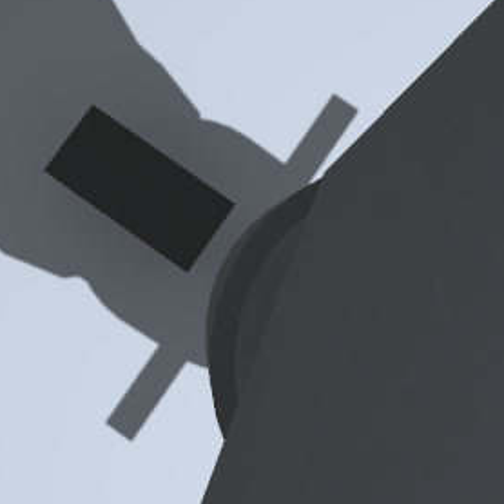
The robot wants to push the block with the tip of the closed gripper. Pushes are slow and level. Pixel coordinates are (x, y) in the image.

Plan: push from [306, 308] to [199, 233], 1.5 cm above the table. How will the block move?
It slides along with almost no turn.

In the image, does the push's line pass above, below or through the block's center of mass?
Through it

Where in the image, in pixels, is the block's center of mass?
[143, 192]

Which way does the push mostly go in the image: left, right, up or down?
left
